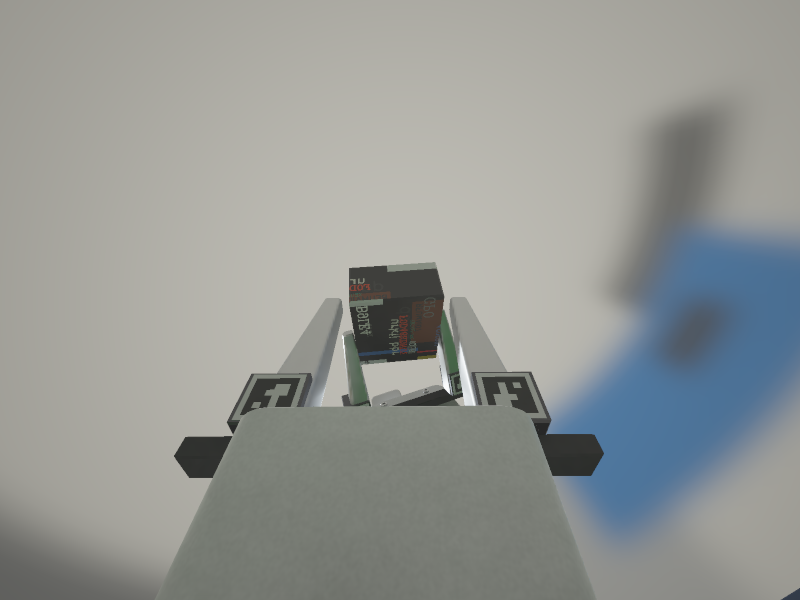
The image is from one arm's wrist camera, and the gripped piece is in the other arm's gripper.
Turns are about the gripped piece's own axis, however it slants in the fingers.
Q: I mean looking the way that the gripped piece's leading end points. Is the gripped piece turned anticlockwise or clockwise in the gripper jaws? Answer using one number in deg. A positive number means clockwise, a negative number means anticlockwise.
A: -13.2

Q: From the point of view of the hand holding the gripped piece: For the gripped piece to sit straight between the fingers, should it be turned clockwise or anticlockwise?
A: clockwise

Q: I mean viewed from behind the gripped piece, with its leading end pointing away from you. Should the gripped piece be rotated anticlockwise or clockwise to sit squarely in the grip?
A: clockwise

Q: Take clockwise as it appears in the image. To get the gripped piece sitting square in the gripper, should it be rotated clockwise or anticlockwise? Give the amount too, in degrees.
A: anticlockwise, 13.2°
